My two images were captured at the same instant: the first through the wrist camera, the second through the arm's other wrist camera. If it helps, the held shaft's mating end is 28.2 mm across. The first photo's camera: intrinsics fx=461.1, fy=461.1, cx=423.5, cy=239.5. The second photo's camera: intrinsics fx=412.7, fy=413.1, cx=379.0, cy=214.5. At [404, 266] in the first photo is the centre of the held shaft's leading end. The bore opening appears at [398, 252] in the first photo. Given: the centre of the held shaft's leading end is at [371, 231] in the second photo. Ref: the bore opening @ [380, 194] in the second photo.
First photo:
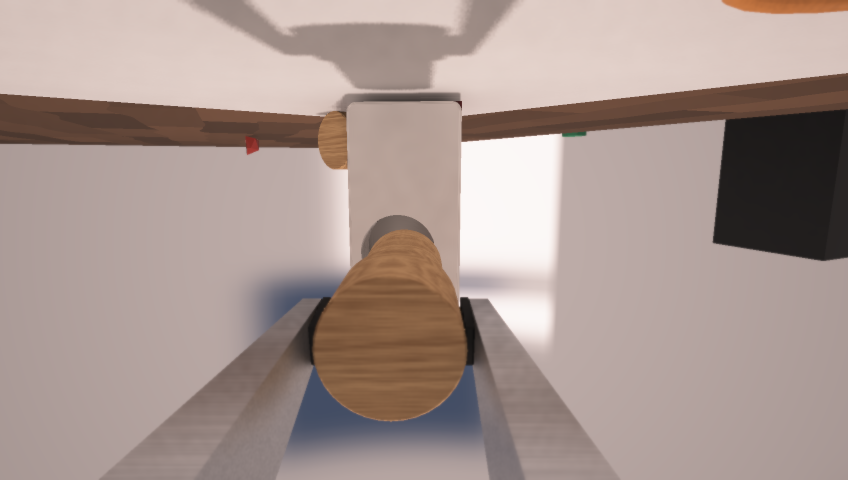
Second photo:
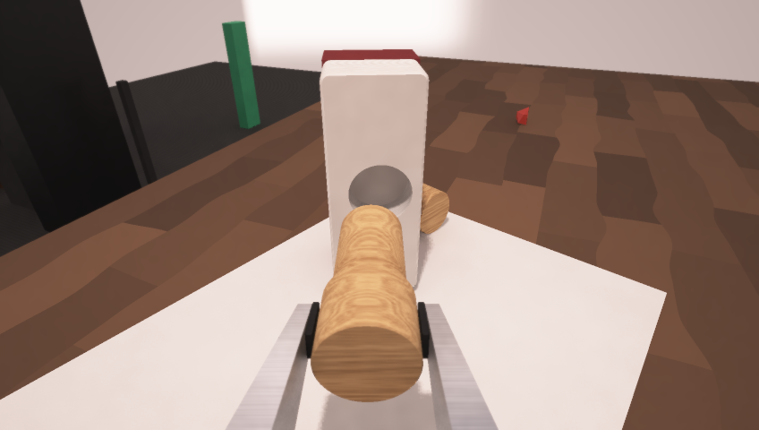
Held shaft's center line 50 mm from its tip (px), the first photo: [396, 310]
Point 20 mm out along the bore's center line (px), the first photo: [391, 261]
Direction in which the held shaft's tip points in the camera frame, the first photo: [0.00, -0.19, 0.98]
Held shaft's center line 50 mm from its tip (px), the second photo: [368, 306]
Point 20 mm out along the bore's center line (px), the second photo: [383, 213]
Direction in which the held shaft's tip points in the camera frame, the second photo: [0.00, -0.49, 0.87]
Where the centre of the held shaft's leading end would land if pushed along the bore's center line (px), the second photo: [367, 197]
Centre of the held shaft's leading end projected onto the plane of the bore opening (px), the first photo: [412, 249]

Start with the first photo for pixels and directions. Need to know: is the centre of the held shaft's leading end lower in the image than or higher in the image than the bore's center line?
Higher

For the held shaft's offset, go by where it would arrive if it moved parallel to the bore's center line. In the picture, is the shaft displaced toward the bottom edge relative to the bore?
No

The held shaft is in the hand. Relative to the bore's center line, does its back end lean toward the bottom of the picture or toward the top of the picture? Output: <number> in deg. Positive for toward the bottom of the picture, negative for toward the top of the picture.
1.4

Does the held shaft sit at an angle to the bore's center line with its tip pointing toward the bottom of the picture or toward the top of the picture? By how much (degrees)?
Up, 1.4°

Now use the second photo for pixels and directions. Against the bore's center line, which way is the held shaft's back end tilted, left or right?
Left

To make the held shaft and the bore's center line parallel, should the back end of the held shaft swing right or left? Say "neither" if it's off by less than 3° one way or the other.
Right
